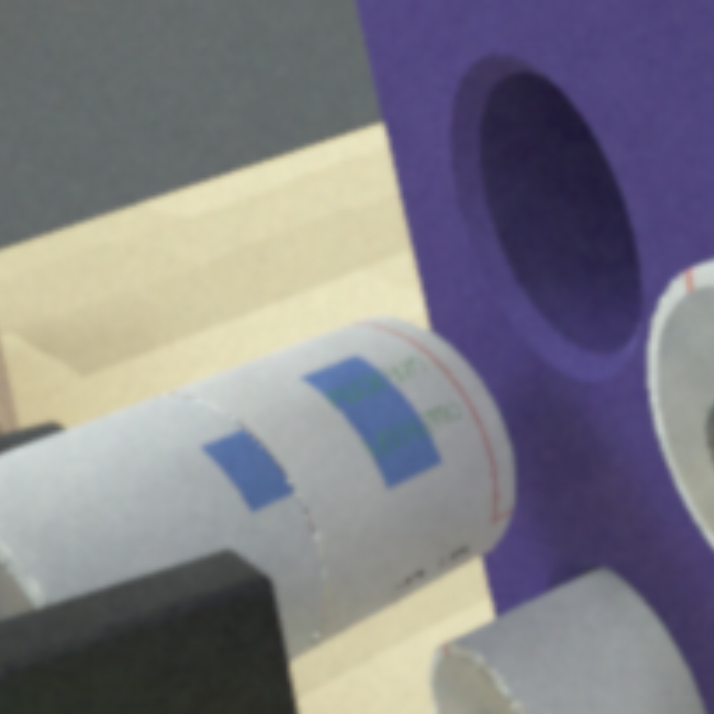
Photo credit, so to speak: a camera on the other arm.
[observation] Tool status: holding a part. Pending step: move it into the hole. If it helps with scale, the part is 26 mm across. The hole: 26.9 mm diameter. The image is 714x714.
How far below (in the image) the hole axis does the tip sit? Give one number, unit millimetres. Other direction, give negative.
+15.2
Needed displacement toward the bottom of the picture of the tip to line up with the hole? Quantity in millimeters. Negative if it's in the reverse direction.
-15.2
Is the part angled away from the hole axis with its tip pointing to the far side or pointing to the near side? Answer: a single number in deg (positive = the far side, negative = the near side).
+18
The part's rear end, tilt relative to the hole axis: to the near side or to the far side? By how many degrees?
18° to the near side
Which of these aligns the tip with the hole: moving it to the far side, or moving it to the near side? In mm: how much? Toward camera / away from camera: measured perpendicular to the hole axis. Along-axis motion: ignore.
18.4 mm to the near side
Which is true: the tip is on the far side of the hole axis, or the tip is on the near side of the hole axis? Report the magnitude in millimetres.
18.4 mm to the far side
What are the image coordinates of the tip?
(417, 441)
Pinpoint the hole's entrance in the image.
(542, 223)
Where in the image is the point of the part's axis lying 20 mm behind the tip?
(265, 512)
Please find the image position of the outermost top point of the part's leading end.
(362, 319)
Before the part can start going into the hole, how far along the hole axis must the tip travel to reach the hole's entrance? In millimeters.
12.3 mm
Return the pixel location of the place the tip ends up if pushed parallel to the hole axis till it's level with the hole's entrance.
(520, 400)
